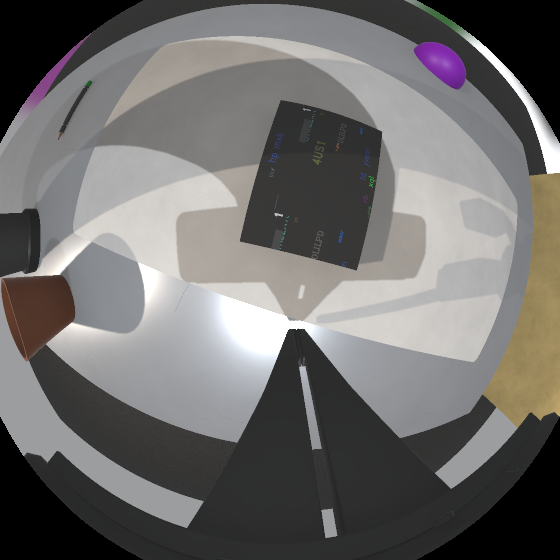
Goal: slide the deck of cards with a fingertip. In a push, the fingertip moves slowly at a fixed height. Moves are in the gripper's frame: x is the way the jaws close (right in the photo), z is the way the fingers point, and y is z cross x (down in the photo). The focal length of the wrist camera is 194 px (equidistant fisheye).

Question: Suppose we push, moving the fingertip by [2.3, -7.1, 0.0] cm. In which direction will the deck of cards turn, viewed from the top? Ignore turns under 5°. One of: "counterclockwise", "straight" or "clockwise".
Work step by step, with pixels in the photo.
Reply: The push goes from [296, 332] to [339, 202].
In the photo, it goes mostly up.
The center of mass is at [317, 179].
The push's line passes right of the center of mass.
Pushing up, right of the center of mass, turns it counterclockwise.
Answer: counterclockwise

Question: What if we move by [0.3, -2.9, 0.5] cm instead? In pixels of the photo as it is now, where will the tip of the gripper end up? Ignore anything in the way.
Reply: [300, 281]

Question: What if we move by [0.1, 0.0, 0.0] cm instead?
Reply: [298, 332]
